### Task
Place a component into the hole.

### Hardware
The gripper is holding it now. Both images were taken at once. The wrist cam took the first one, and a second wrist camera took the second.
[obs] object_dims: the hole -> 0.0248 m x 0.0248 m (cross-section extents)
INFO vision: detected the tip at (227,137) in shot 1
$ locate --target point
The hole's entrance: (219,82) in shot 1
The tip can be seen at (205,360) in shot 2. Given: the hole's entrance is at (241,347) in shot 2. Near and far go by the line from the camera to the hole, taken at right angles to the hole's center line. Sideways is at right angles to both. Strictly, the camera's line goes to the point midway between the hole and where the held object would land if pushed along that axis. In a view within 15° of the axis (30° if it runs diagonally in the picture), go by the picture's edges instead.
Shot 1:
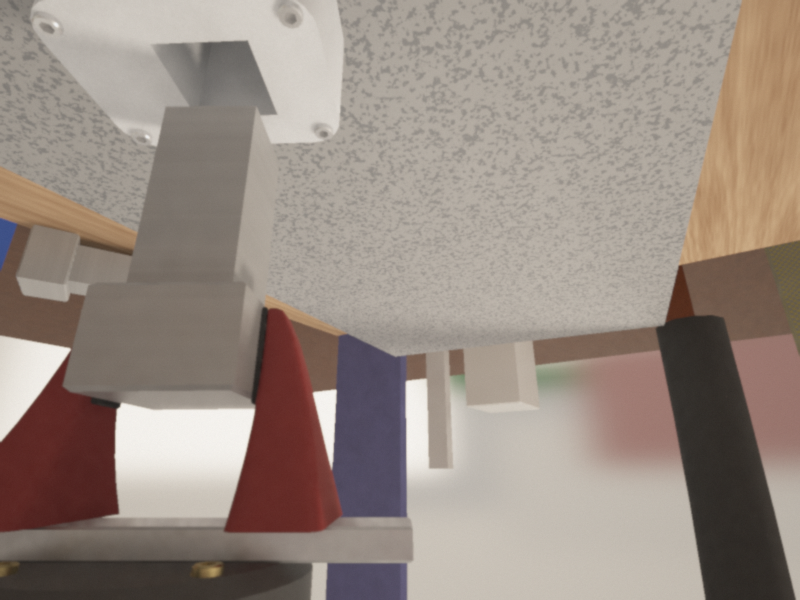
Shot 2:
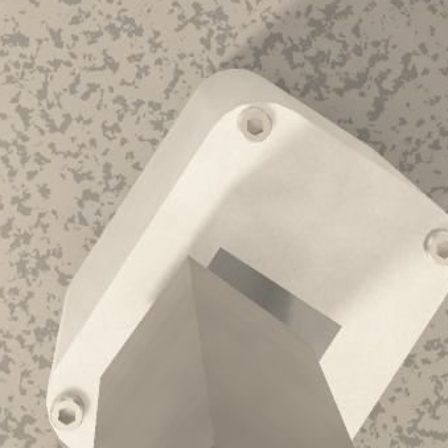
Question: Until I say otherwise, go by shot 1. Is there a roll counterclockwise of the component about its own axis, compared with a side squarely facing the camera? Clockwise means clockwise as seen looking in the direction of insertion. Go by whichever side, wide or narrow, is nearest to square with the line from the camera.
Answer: yes
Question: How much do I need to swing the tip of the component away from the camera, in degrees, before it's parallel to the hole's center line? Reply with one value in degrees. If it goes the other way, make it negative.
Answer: 0
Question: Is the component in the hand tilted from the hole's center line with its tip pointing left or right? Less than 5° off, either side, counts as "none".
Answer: none
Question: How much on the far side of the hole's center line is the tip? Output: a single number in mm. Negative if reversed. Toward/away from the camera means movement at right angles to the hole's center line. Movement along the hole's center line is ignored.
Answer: 7
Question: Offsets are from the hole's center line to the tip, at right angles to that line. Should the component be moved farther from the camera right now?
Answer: No
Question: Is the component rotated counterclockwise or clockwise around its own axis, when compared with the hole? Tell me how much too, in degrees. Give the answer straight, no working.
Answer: clockwise, 2°
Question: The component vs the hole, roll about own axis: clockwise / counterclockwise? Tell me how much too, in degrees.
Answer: clockwise, 2°
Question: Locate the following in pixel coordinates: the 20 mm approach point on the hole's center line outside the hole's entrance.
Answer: (208,141)
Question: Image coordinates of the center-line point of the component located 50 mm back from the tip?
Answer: (201,303)
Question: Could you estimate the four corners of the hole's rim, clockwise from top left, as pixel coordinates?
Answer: (149,43), (247,40), (277,114), (196,117)
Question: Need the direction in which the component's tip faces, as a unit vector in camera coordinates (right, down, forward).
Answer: [-0.01, -0.94, 0.35]
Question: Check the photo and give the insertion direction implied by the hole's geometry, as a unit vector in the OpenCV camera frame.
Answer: [0.00, -0.93, 0.36]
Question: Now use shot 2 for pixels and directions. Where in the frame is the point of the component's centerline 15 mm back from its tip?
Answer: (215,424)
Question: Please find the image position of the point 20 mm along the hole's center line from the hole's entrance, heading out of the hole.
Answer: (262,425)
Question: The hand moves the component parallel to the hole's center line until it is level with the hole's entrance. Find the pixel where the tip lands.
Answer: (199,321)
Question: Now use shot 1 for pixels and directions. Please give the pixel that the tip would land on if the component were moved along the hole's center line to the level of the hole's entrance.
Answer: (232,106)
